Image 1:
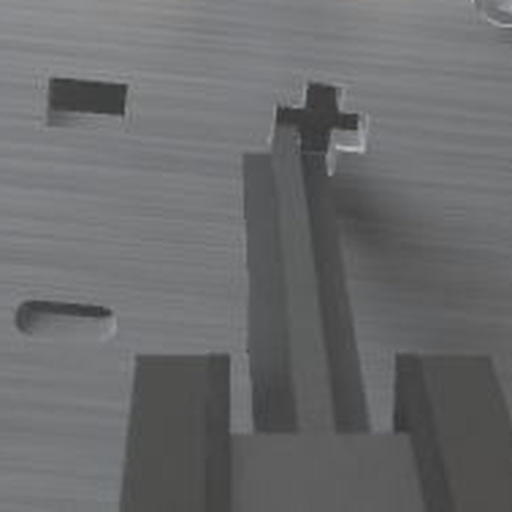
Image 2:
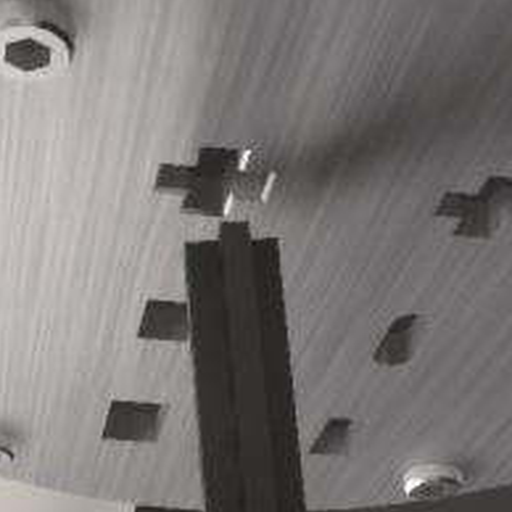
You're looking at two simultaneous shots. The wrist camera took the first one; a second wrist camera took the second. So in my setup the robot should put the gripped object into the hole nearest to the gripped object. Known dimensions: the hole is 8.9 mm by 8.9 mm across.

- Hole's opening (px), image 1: (319, 128)
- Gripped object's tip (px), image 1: (283, 164)
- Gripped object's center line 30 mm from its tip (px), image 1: (310, 432)
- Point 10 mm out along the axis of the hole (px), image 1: (330, 183)
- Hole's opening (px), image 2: (213, 183)
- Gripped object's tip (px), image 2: (230, 247)
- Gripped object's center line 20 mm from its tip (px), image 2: (249, 464)
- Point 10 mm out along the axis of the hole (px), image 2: (213, 288)
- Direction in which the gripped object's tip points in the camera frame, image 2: [-0.05, -0.94, 0.32]
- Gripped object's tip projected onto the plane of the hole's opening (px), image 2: (229, 210)
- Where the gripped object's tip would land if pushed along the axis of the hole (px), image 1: (281, 145)
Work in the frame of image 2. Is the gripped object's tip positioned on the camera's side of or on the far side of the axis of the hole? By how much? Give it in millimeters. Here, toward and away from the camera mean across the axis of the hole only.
Far side, 3.9 mm
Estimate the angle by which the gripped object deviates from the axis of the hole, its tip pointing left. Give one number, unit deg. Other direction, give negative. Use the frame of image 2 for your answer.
4
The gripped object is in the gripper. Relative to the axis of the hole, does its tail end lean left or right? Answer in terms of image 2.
Right
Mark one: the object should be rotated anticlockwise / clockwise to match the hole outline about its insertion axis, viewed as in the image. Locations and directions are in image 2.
clockwise
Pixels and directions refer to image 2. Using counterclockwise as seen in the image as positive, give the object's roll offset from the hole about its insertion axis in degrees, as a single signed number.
6
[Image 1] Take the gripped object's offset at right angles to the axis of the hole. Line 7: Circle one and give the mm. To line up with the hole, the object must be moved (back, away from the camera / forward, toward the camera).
Forward, toward the camera, 1.1 mm
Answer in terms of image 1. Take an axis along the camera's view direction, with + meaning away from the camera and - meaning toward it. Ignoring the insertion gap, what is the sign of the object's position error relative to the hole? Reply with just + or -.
+
